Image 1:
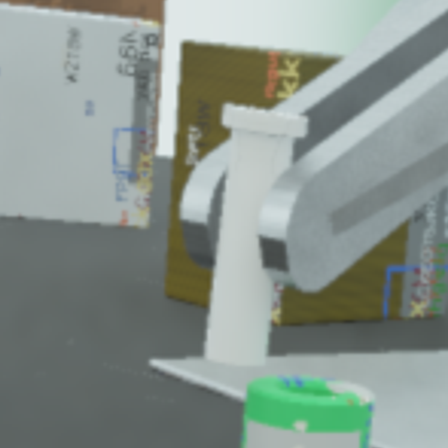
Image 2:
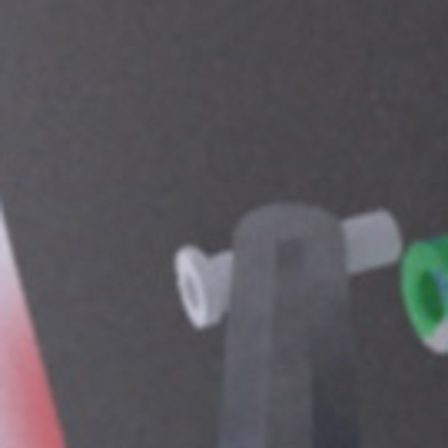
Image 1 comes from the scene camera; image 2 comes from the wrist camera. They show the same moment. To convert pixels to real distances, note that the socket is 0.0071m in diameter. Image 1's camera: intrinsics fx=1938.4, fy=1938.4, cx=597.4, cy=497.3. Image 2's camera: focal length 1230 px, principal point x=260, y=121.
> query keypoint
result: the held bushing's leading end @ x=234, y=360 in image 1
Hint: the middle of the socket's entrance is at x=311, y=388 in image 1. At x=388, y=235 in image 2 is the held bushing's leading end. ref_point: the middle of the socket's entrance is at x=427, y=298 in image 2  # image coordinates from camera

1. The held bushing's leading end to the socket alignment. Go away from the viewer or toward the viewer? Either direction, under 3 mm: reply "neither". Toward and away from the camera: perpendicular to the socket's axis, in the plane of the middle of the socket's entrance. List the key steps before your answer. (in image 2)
Image 2: tip at x=388, y=235, socket at x=427, y=298
Image 1: tip at x=234, y=360, socket at x=311, y=388
Let g be the gap along the axis, d the offset away from image 2's camera, and s the offset downward in image 2
s ≈ -8.7 mm
In image 2 it looks 2.9 mm out along the axis: 0.9 g + 0.43 d + 0.01 s = 2.9
In image 1 it looks 2.3 mm out along the axis: 0.98 g - 0.18 d + 0.03 s = 2.3
Solving: g = 2.8 mm, d = 1.1 mm
Answer: neither
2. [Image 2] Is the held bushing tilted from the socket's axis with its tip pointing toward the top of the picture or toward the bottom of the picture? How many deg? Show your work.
Tip at x=388, y=235
20 mm back along its center line: x=244, y=276
If it were straight, that would be at x=241, y=267
The difference has a component of 8.7 px toward the bottom of the picture
At about 8.26 px/mm, that's 8.7 / 8.26 = 1.1 mm
Its rear end leans asin(1.1 / 20) = 3° that way, so its tip points toward the top of the picture
Answer: 3° up
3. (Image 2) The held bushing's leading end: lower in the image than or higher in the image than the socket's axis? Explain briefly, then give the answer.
Tip at x=388, y=235, socket at x=427, y=298
Gap along the axis ≈ 2.8 mm
Pushed straight in, it lands at x=407, y=231
Its miss has a component of 69.2 px toward the top of the picture
Scale that way ≈ 7.93 px/mm
Offset = 69.2 / 7.93 = 8.7 mm
Answer: higher
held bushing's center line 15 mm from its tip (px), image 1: x=251, y=223
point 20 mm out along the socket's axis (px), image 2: x=281, y=333
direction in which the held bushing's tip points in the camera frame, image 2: [0.91, -0.21, 0.35]
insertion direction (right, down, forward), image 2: [0.93, -0.16, 0.34]
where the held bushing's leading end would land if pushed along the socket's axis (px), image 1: x=232, y=385
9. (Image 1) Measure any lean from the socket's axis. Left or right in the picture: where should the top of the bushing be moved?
Left
